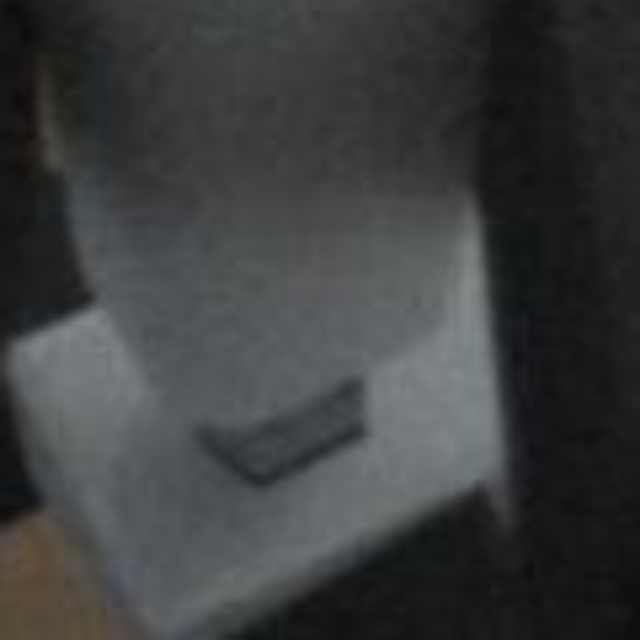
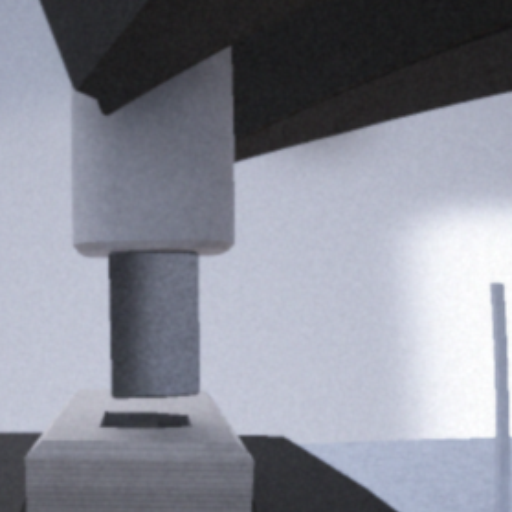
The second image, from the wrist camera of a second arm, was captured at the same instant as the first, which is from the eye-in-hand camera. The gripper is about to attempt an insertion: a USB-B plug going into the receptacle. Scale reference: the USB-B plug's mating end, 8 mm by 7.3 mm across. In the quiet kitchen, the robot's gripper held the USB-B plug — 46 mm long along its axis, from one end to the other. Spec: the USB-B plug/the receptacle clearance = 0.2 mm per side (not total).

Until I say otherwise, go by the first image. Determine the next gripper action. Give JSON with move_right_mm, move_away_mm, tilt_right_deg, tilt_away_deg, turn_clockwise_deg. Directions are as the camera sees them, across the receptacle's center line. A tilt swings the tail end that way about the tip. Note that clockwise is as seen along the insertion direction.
{"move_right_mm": 0.1, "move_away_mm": 0.9, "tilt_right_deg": 1, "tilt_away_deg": -1, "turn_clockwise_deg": 1}
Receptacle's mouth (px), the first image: [274, 397]
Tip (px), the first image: [273, 392]
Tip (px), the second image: [155, 391]
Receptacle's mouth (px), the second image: [146, 419]
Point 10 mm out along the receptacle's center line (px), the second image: [148, 305]
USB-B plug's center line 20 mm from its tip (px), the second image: [151, 161]
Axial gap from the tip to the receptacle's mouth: 3 mm
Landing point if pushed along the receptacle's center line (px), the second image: [154, 420]
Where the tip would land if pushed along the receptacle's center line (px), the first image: [272, 414]
